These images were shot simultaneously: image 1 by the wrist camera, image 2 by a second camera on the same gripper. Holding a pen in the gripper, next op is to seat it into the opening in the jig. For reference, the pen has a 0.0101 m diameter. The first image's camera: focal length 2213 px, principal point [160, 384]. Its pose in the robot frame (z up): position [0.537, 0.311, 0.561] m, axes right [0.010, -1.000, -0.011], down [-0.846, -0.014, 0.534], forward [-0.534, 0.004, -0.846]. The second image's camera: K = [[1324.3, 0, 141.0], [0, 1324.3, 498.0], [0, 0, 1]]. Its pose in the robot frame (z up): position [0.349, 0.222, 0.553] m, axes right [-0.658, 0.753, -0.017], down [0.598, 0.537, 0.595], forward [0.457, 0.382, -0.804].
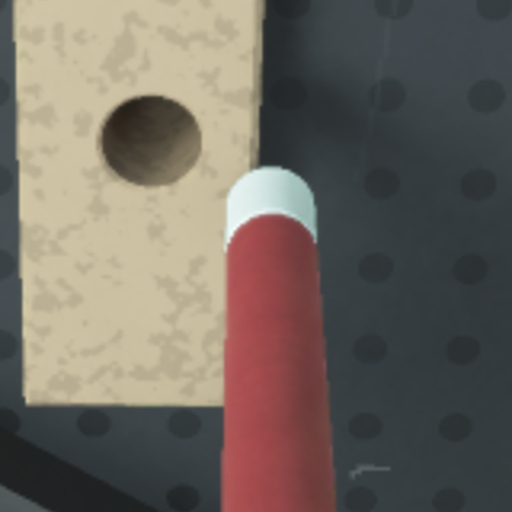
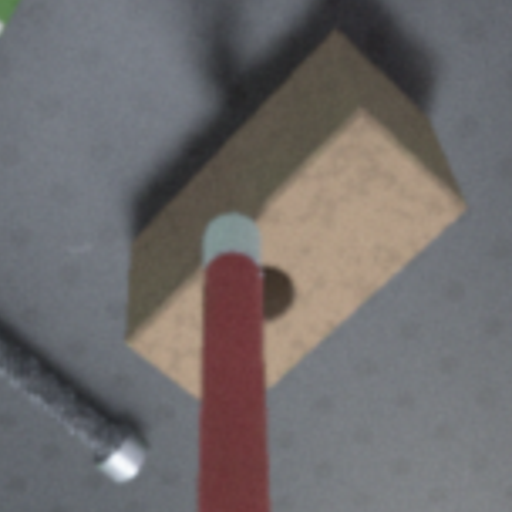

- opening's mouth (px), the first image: [151, 144]
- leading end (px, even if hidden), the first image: [270, 204]
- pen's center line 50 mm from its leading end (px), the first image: [276, 412]
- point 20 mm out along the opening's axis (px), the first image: [149, 226]
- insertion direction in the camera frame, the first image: [0.01, -0.53, 0.85]
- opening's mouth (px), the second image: [263, 294]
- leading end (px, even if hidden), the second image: [232, 236]
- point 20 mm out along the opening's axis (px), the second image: [270, 348]
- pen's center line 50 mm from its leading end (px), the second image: [233, 402]
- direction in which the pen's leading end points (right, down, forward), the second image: [0.05, -0.65, 0.76]
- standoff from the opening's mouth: 4 mm
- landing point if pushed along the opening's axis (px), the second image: [231, 228]
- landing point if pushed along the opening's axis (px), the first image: [269, 190]
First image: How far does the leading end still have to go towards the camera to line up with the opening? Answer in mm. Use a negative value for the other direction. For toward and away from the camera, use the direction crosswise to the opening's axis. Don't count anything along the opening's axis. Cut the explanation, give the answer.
6
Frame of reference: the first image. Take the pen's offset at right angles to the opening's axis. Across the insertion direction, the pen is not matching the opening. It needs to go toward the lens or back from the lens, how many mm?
Toward the lens, 6 mm.
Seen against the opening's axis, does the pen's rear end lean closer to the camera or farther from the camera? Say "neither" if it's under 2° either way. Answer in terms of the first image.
closer
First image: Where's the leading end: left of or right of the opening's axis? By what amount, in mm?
right, 14 mm
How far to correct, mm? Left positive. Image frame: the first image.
14 mm
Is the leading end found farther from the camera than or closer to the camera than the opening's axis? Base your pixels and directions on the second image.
closer
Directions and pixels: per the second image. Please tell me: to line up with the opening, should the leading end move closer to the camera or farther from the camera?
farther
